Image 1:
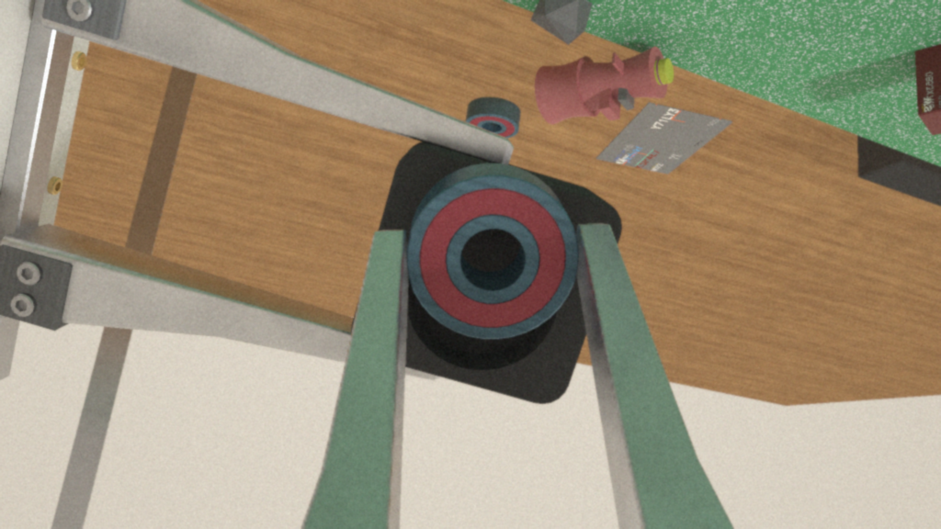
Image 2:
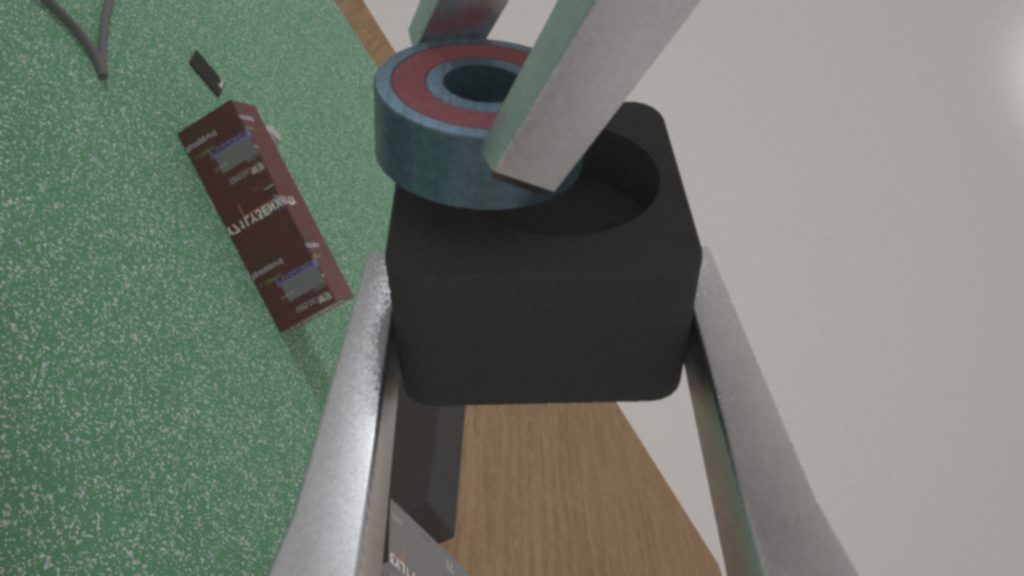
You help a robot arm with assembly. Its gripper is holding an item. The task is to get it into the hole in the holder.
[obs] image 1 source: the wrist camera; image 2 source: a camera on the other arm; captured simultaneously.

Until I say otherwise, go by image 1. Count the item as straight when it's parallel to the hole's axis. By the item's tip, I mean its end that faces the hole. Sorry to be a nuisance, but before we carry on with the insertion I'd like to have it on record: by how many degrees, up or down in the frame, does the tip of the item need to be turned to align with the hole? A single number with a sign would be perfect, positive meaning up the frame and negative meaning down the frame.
-6°
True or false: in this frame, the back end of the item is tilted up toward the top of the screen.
False
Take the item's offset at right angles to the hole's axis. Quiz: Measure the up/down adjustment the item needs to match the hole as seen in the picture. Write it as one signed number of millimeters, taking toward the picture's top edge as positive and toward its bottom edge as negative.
-13.7 mm
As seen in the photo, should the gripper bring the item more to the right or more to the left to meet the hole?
It should bring it more to the left.
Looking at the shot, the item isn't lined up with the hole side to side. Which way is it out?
Right
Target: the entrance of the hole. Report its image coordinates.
(482, 297)
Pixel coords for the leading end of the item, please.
(490, 242)
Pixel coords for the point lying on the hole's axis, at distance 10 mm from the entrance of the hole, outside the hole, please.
(484, 309)
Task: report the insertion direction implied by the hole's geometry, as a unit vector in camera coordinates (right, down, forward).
[-0.02, -0.21, 0.98]
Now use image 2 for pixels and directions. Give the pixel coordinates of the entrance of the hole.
(559, 174)
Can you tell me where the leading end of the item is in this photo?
(479, 150)
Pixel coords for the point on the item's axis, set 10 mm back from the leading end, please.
(483, 94)
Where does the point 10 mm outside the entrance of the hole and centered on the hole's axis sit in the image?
(561, 123)
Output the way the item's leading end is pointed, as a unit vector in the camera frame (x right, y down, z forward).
[-0.09, 0.77, 0.63]
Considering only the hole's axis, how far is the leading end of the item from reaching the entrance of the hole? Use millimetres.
6.9 mm
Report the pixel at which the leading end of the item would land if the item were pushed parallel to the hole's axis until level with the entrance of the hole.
(480, 185)
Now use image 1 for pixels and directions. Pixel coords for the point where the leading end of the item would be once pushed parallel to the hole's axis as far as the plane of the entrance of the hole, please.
(488, 237)
